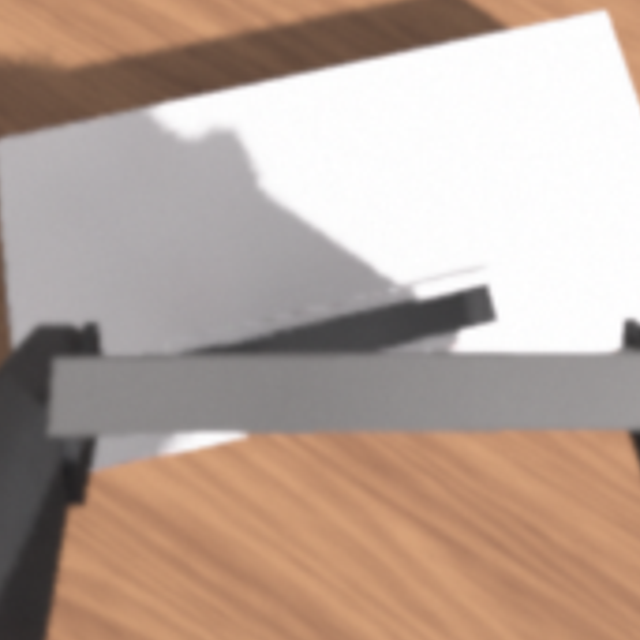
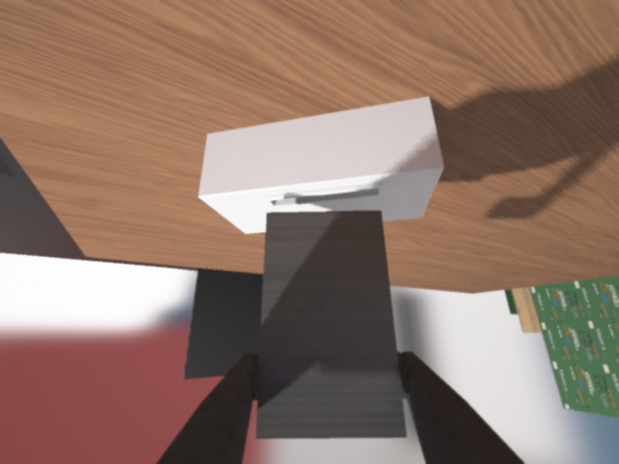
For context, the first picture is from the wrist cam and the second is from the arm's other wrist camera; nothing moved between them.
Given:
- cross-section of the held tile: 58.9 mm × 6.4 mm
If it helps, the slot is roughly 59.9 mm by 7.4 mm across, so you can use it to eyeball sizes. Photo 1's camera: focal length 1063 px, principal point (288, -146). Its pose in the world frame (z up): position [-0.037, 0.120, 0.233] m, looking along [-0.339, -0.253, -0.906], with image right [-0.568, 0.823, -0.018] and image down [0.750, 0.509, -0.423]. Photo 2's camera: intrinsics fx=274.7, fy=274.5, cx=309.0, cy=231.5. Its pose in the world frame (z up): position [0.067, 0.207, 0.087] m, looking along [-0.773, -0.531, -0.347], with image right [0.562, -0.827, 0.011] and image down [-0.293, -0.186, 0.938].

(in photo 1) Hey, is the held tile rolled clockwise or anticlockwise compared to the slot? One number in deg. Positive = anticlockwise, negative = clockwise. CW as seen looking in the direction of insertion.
-11
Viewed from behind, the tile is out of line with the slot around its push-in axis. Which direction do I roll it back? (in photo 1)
Counterclockwise
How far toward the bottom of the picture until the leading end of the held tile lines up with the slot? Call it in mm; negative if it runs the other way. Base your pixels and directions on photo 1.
-6
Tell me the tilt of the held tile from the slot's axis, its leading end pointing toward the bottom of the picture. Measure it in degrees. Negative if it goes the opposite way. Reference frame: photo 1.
0
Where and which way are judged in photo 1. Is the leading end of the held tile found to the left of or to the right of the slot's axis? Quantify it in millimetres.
0 mm
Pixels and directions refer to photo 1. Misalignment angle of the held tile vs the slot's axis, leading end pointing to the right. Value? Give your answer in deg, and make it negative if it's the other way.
0
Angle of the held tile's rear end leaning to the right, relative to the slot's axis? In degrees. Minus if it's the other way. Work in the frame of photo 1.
0
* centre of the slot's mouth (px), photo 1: (339, 337)
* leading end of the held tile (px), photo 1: (342, 372)
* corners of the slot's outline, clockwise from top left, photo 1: (177, 352), (489, 281), (500, 322), (183, 396)
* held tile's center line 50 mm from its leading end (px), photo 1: (353, 379)
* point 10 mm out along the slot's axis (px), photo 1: (340, 337)
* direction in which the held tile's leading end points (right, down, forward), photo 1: [0.02, 0.42, 0.91]
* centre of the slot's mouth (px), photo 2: (322, 197)
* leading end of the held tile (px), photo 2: (323, 213)
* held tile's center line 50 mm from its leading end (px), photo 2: (326, 312)
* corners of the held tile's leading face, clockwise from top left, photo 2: (266, 211), (381, 209), (378, 214), (268, 216)
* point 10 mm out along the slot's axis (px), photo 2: (323, 214)
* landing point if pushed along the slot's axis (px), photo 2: (322, 193)
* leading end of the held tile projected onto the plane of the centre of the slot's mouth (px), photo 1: (340, 370)
